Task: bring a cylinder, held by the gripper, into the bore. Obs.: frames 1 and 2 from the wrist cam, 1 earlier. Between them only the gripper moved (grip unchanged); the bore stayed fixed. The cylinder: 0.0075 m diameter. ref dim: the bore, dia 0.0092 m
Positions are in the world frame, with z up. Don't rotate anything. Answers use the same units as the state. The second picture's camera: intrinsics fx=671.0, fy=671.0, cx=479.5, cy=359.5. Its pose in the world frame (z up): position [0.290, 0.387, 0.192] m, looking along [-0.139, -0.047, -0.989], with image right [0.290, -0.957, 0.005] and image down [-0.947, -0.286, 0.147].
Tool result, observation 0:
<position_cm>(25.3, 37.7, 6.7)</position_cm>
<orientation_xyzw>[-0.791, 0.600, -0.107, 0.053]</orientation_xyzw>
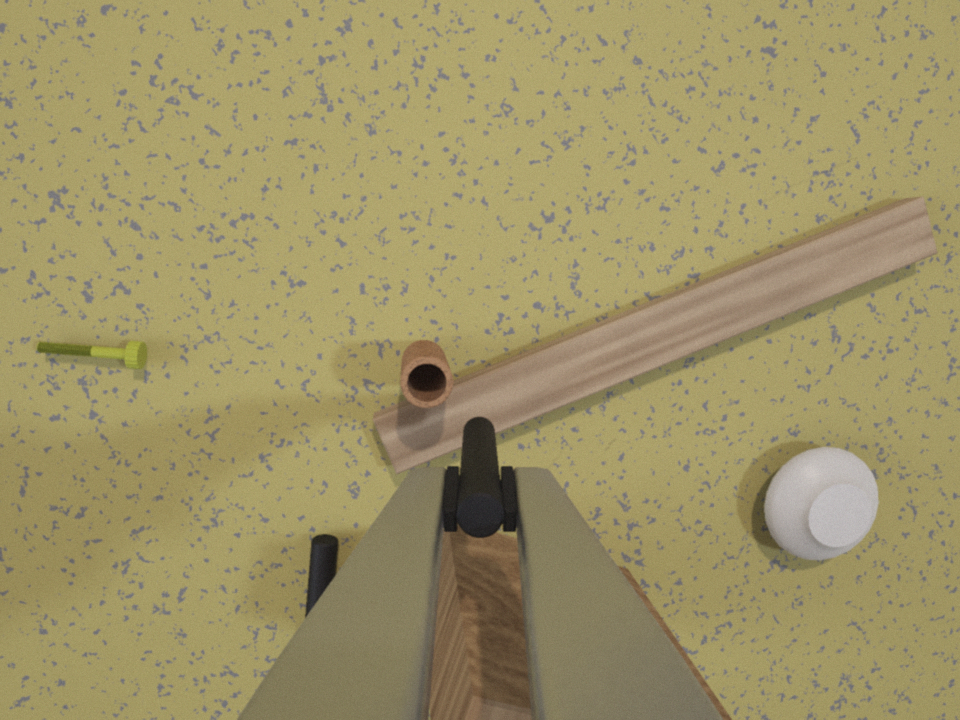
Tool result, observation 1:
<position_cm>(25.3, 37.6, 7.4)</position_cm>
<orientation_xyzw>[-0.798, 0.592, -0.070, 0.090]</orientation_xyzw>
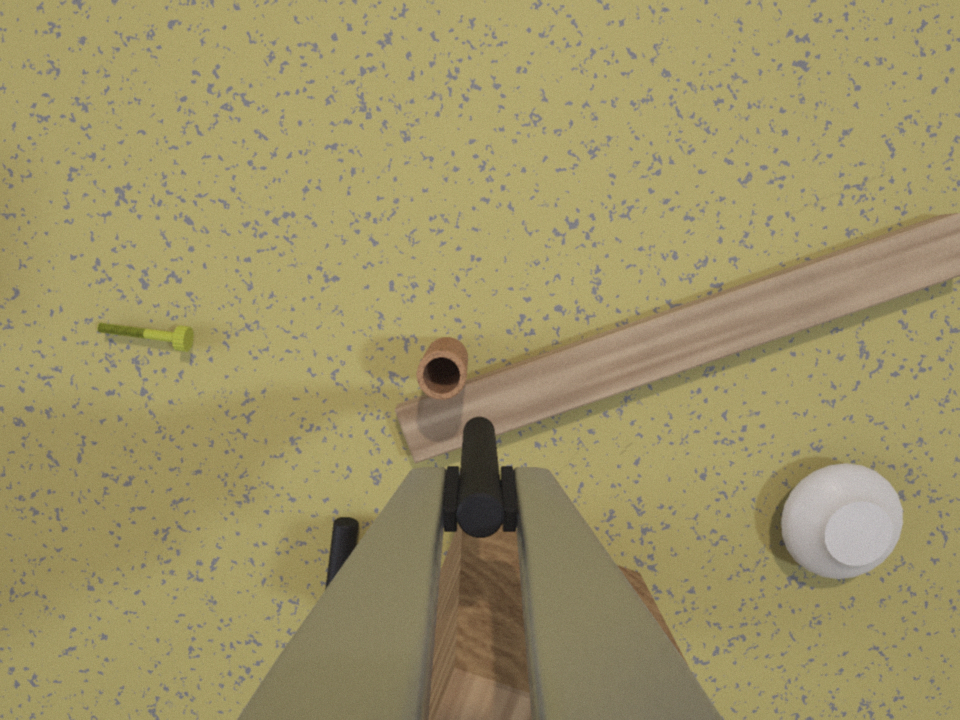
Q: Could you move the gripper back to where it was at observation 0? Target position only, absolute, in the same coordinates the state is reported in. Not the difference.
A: (25.3, 37.7, 6.7)
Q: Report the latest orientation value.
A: [-0.798, 0.592, -0.070, 0.090]
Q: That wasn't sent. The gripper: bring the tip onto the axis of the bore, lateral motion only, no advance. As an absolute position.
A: (26.2, 38.8, 7.4)
